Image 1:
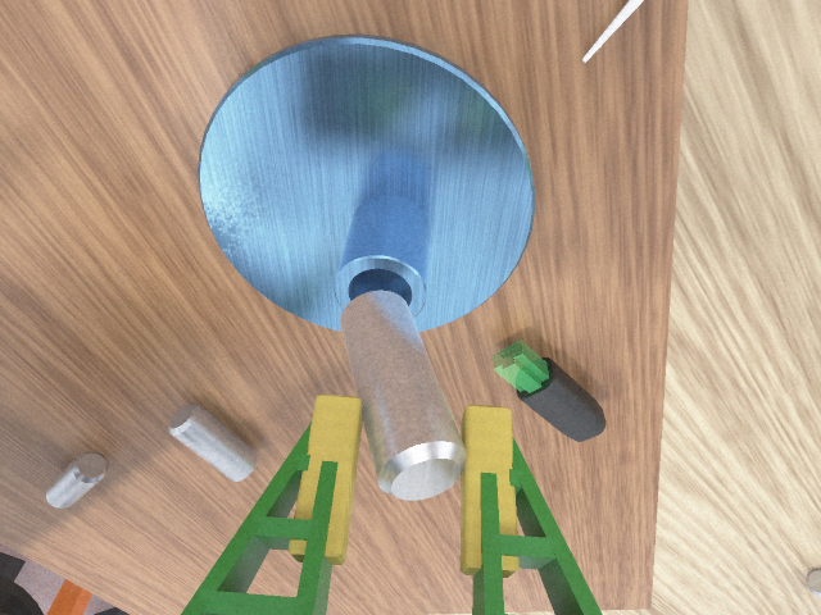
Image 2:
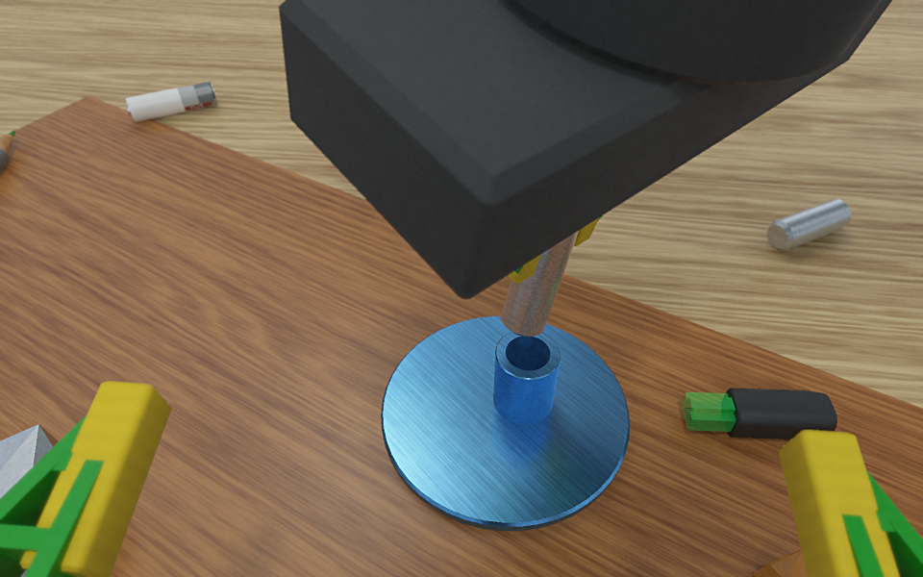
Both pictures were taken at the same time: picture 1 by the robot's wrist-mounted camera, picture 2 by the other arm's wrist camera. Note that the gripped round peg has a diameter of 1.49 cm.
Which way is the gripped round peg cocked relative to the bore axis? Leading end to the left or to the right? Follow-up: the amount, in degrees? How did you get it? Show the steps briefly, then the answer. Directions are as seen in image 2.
Leading end at (521, 326)
20 mm back along its center line: (538, 274)
If it were straight, that would be at (525, 282)
The difference has a component of 12.0 px to the right
At about 3.28 px/mm, that's 12.0 / 3.28 = 3.7 mm
Its tail end leans asin(3.7 / 20) = 11° that way, so its leading end points to the left
So: Left, 11°

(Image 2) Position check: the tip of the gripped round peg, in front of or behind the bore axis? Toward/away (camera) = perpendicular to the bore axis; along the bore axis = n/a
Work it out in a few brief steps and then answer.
Image 2: leading end at (521, 326), bore at (527, 352)
Image 1: leading end at (373, 312), bore at (380, 294)
Let g be the gap along the axis, d the offset away from image 2's camera, and s the offset to the right in image 2
s ≈ -3.0 mm
In image 2 it looks 8.3 mm out along the axis: 0.64 g + 0.77 d + 0.01 s = 8.3
In image 1 it looks 4.2 mm out along the axis: 0.66 g - 0.56 d + 0.51 s = 4.2
Solving: g = 10.5 mm, d = 2.1 mm
So: Behind

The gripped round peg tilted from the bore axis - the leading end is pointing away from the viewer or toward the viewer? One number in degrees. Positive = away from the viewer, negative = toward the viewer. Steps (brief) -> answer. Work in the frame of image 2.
If it were straight, the gripped round peg would be seen about 42° from end-on
It's seen about 58° from end-on
Its tail end leans 58 - 42 = 16° away from the viewer, so its leading end points toward the viewer
So: -16
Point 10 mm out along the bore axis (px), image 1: (375, 323)
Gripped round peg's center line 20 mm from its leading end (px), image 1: (395, 381)
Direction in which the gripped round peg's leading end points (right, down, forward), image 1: [-0.25, -0.63, 0.73]
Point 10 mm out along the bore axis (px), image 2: (529, 333)
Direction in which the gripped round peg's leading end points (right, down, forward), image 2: [-0.21, 0.83, 0.51]
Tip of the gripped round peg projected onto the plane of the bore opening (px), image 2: (519, 347)
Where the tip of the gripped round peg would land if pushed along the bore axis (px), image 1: (378, 282)

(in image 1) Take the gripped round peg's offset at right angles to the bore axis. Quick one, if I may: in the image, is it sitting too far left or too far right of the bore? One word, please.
left

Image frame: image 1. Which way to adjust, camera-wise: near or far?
Far.

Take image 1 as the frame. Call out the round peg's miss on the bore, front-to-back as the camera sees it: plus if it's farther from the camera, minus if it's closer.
-3.5 mm
